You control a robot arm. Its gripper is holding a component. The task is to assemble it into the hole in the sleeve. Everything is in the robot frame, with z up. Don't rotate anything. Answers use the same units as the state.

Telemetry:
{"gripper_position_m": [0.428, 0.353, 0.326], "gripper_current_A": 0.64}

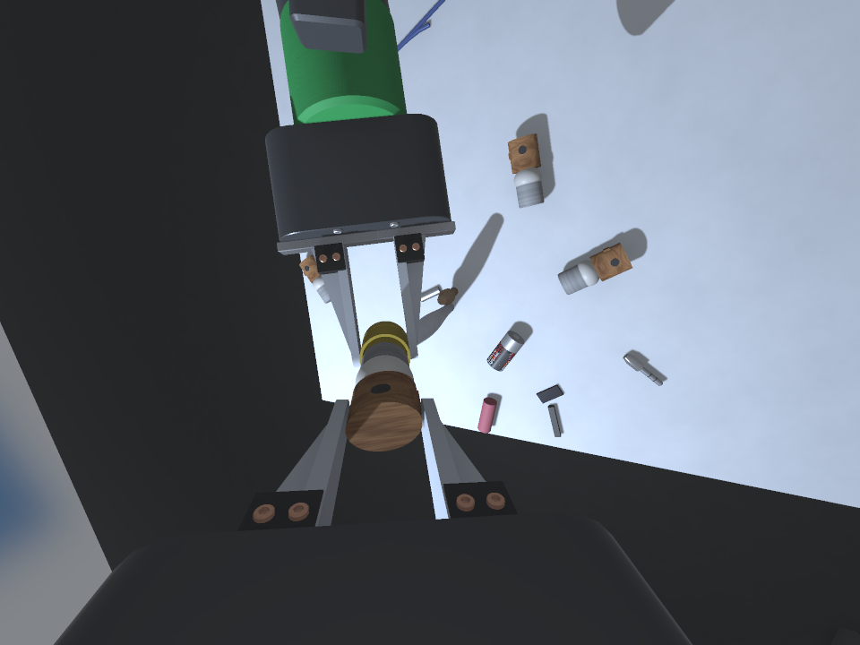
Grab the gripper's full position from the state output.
[0.428, 0.353, 0.326]
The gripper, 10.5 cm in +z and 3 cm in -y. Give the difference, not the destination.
[0.000, -0.030, 0.105]
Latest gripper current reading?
0.64 A
